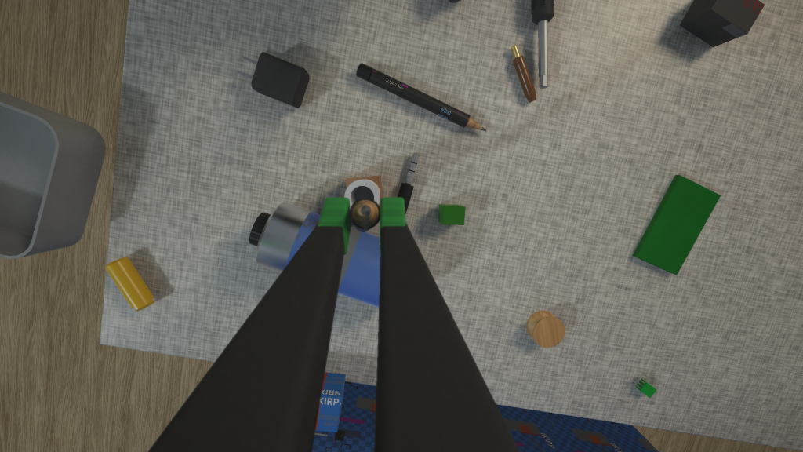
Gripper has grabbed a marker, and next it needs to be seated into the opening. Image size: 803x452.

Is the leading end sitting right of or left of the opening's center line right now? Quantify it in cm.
0.10 cm right
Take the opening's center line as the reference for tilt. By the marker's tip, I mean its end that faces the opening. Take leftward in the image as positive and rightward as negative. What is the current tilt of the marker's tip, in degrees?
4°
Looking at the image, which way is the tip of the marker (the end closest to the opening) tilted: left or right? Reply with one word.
left
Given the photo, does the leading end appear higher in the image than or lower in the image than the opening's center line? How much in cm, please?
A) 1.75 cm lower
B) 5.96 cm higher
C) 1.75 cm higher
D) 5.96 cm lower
A
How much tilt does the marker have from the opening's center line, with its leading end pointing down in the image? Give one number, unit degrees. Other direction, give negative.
10
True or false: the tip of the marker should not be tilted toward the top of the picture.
False
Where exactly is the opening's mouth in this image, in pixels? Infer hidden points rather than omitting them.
[362, 197]
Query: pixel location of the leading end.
[363, 223]
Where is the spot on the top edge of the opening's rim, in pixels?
[362, 185]
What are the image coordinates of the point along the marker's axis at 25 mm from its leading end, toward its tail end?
[363, 222]
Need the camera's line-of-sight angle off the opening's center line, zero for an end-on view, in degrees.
5
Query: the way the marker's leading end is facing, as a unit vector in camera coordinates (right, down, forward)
[-0.12, 0.03, 0.99]
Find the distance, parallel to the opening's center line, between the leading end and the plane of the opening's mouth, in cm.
Unclear when looking along the axis: probably 0.50 to 3.10 cm. A side view would settle it.
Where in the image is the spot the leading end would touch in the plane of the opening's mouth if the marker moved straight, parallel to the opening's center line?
[363, 221]
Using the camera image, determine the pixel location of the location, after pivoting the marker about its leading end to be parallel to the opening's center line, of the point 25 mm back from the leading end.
[360, 229]
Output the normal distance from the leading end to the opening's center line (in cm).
1.75
